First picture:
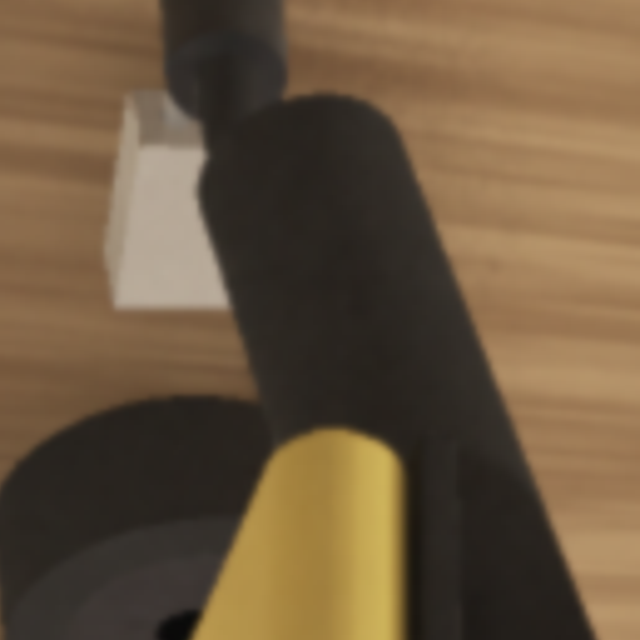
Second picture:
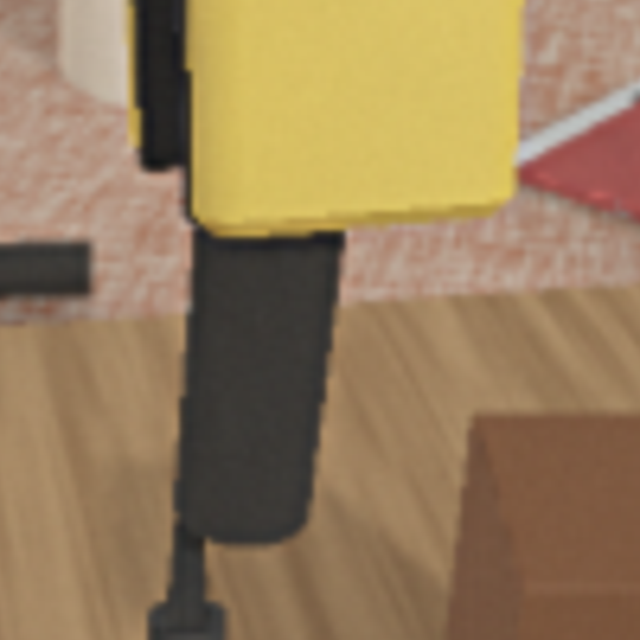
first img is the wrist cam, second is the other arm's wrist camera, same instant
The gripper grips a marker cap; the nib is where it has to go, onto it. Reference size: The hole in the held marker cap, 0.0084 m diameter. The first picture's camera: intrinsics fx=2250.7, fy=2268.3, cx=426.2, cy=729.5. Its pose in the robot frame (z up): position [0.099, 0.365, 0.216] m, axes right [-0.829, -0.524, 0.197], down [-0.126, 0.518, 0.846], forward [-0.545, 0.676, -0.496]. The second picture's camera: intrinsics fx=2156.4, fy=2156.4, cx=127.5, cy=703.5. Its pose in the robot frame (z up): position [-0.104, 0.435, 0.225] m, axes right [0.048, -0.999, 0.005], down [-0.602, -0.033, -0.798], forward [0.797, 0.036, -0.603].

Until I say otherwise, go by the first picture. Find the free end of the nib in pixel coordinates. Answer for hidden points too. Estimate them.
(232, 191)
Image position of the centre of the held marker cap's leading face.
(300, 172)
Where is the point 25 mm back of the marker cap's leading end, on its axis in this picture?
(436, 556)
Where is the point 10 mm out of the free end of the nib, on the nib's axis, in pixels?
(239, 331)
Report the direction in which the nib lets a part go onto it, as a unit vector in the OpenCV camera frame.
[-0.08, -0.84, 0.54]
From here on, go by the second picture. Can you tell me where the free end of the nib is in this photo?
(187, 522)
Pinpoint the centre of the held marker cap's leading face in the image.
(241, 509)
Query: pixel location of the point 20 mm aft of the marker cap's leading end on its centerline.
(263, 292)
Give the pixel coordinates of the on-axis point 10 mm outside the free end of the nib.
(188, 408)
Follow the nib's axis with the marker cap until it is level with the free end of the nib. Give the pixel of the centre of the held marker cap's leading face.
(241, 531)
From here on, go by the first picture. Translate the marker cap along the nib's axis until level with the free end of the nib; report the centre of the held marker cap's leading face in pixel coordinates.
(298, 146)
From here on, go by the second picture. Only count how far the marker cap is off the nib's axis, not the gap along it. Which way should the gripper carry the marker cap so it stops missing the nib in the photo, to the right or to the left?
It should carry it to the left.
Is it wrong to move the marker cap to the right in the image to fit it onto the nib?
Yes
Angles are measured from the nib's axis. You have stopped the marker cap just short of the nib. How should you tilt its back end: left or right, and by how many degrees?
Left, 4°
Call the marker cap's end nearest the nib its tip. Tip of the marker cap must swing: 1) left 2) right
2
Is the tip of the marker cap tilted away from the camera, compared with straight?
Yes
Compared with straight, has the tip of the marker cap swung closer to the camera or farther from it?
farther
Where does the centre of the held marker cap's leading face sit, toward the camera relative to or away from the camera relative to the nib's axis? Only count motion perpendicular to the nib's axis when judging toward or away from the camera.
Toward
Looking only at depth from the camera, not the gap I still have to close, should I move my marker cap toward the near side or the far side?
Toward the far side.
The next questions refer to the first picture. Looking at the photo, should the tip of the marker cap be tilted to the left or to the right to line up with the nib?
To the right.
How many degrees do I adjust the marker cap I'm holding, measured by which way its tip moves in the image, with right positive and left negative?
12°
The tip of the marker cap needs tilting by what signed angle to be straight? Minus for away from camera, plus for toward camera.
-2°
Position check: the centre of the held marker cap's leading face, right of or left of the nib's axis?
Right
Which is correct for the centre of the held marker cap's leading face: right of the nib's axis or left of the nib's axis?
Right
